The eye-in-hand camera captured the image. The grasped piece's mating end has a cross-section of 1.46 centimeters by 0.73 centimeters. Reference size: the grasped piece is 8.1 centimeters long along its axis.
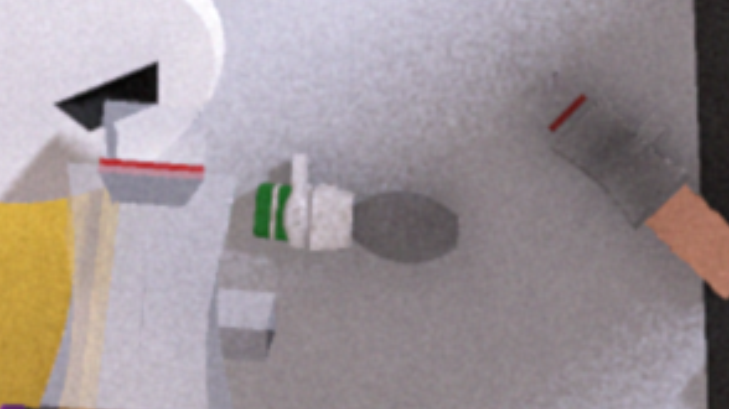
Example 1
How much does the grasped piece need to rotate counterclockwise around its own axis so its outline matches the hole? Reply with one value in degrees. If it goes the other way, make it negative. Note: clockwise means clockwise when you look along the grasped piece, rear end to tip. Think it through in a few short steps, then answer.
Across its tip, its midline runs from [108, 115] to [199, 122]
Matched to the hole, that would run from [110, 125] to [198, 113]
So it's rolled about 20° clockwise
Final answer: 20
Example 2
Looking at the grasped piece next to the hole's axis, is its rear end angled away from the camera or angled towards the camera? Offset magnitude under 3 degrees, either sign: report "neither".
neither
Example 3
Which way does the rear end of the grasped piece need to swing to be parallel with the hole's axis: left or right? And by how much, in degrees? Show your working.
Tip at [154, 119]
30 mm back along its center line: [142, 303]
If it were straight, that would be at [214, 284]
The difference has a component of 74.2 px left
At about 7.71 px/mm, that's 74.2 / 7.71 = 9.6 mm
Its rear end leans asin(9.6 / 30) = 19° that way, so its tip points right
Final answer: Right, 19 degrees
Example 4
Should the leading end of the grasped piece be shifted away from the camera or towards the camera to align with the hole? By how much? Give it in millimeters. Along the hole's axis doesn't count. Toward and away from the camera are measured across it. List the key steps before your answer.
Tip at [154, 119], hole at [114, 100]
Gap along the axis ≈ 6.8 mm
Pushed straight in, it lands at [142, 86]
Its miss has a component of 4.1 px towards the camera
Scale that way ≈ 4.47 px/mm
Offset = 4.1 / 4.47 = 0.9 mm
Final answer: Away, 0.9 mm
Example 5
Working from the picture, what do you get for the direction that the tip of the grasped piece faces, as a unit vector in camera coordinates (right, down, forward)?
[0.03, -0.78, 0.63]
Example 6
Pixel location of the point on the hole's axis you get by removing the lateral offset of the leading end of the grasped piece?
[126, 133]
